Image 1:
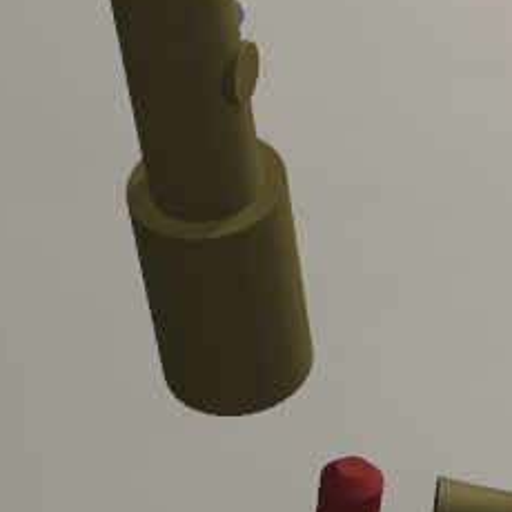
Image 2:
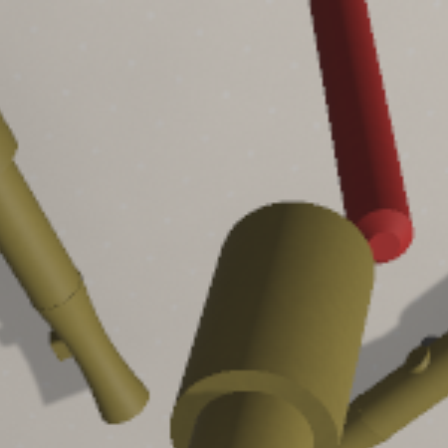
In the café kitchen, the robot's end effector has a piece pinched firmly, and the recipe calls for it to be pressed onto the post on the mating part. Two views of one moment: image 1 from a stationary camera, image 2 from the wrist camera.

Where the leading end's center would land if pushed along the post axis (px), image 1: [229, 461]
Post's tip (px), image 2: [383, 246]
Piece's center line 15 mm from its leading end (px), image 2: [267, 382]
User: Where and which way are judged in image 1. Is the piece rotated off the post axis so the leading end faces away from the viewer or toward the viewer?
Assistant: Away
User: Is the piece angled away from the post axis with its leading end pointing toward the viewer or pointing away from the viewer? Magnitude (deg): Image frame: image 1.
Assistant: Away, 9°
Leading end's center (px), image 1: [238, 362]
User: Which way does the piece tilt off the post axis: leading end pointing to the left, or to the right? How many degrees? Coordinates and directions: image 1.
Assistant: Right, 10°
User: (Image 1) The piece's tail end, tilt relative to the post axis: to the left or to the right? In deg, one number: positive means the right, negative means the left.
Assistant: -10
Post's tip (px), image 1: [353, 466]
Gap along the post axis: 11.4 mm
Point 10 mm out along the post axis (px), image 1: [364, 381]
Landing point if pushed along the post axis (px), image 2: [286, 189]
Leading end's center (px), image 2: [296, 268]
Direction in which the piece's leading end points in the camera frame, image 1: [0.08, 0.71, 0.70]
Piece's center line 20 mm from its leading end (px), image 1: [208, 198]
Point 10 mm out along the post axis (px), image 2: [396, 314]
